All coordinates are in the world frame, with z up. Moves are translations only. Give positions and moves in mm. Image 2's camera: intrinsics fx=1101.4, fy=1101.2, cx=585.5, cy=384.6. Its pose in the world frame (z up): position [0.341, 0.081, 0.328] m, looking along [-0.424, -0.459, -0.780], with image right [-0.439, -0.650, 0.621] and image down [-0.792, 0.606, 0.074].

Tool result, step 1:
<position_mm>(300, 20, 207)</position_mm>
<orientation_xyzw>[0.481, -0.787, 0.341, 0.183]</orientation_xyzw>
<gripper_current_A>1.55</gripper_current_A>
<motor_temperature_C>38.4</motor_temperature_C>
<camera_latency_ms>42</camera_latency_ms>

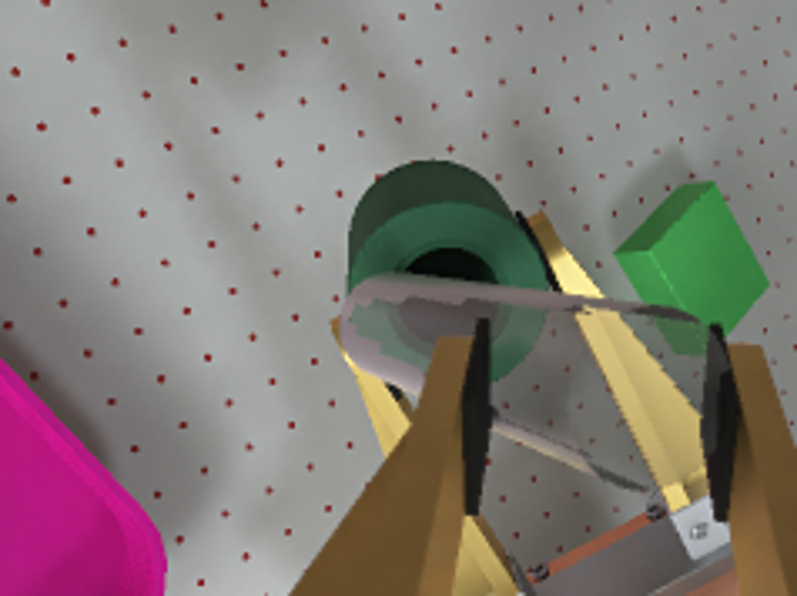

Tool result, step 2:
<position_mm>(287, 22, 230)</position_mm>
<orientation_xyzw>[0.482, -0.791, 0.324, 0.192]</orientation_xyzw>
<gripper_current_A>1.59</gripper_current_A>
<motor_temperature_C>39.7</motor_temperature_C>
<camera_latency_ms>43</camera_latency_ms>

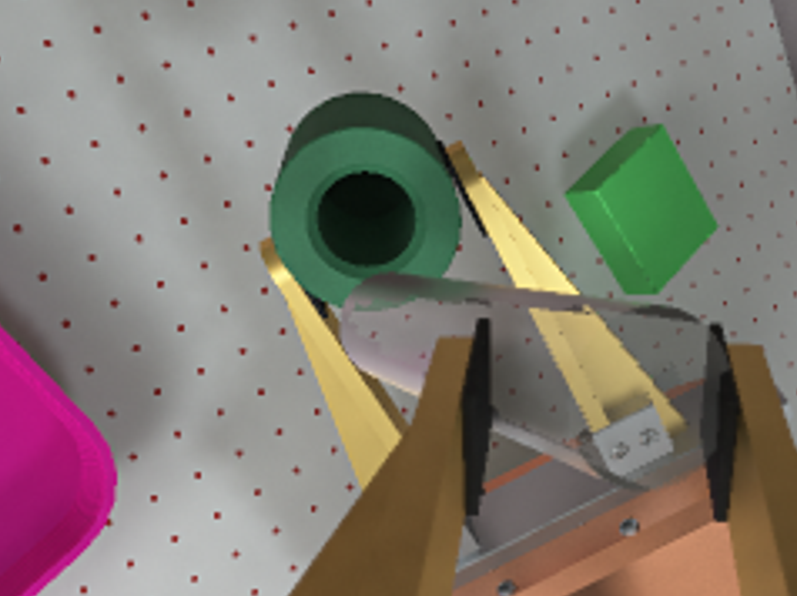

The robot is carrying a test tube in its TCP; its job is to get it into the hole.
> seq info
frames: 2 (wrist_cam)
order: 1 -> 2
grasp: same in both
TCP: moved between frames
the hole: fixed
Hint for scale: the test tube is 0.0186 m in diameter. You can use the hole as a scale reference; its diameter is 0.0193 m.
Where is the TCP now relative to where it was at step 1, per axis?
(-13, 2, 23)
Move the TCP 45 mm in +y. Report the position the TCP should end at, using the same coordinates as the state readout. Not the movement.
(287, 67, 230)
